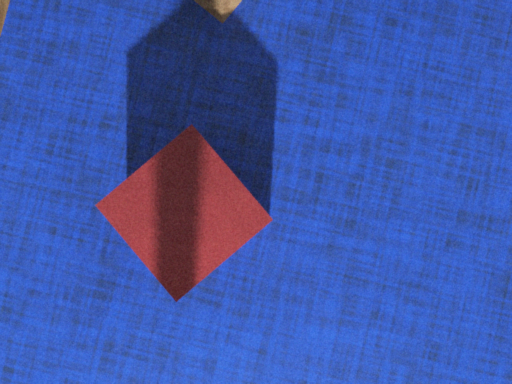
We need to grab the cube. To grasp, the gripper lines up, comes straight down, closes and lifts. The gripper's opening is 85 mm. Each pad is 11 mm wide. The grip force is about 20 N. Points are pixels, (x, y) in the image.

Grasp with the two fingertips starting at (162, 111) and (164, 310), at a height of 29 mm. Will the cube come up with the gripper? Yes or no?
No
